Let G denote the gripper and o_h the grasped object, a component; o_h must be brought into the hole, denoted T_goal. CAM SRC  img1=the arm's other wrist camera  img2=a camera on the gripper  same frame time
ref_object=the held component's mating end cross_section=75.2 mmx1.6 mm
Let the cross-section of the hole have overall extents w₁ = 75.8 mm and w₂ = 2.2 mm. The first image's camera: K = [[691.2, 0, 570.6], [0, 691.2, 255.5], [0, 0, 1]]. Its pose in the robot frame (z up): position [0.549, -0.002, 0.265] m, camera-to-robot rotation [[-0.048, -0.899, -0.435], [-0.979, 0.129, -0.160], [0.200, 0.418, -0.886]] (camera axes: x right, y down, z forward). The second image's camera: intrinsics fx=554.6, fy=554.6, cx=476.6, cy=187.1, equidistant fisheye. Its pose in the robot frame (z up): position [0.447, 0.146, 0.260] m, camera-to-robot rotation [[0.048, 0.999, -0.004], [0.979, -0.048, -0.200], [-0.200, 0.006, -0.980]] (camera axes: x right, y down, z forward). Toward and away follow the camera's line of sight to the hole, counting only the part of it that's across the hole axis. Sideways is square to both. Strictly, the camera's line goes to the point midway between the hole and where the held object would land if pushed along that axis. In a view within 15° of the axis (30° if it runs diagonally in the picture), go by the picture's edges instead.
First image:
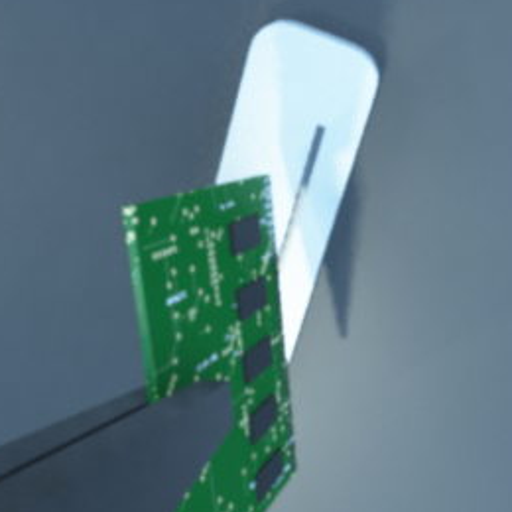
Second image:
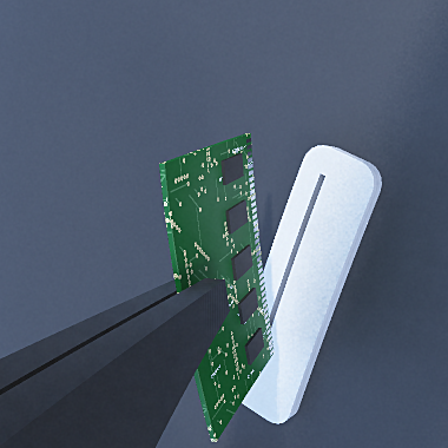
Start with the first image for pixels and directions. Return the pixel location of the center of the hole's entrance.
(280, 262)
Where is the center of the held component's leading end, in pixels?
(281, 328)
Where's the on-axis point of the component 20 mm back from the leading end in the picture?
(243, 358)
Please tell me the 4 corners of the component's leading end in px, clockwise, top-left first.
(264, 179), (271, 179), (297, 463), (290, 463)
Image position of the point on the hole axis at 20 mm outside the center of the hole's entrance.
(265, 299)
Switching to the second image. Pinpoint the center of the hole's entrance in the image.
(286, 275)
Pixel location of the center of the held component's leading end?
(258, 249)
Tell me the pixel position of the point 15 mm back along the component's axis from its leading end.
(240, 265)
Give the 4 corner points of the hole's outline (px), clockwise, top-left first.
(319, 176), (324, 179), (260, 363), (255, 360)
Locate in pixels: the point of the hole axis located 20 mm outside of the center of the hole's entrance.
(254, 284)
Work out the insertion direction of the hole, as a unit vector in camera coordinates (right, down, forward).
[0.20, -0.01, 0.98]
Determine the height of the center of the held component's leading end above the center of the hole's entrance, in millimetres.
15
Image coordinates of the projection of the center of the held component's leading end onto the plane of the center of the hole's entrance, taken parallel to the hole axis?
(283, 244)
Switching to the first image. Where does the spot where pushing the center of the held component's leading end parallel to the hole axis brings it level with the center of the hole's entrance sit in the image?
(291, 298)
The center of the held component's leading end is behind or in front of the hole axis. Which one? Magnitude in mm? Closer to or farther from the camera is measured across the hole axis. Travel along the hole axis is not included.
9 mm behind
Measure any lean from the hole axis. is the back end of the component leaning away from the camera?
no
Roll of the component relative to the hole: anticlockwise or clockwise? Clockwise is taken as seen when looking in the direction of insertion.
Anticlockwise
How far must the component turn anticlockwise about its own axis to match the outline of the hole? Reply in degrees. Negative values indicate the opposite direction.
-22
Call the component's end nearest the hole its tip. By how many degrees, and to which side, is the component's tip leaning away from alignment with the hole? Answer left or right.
16 degrees, right
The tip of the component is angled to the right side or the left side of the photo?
It is angled to the right side.
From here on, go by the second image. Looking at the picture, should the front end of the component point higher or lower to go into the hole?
lower
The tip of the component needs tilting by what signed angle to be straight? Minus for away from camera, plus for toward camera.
+8°
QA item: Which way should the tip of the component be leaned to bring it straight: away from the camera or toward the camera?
The tip should be leaned 8° toward the camera.
